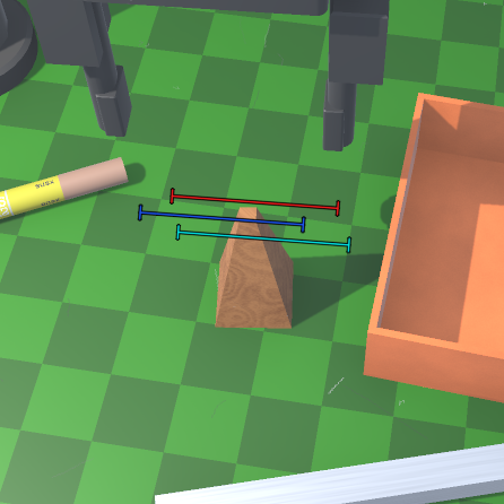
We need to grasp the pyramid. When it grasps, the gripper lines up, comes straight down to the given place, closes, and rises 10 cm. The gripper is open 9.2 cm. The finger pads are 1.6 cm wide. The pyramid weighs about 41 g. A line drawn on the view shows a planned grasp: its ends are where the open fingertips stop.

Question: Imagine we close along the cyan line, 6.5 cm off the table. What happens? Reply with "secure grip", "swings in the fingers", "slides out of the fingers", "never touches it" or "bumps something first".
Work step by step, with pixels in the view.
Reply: Open fingertips: [178, 232] and [348, 245]
Way in: clear.
The fingers overlap it by 2.1 cm from their tips.
Width at the pads: 1.8 cm
Once gripped, the pads press on it about 10° from head-on.
Weight: about 41 g
Center of mass: [253, 271], 0.1 cm horizontally from the middle of where it's gripped
The pads can hold that.
Answer: secure grip
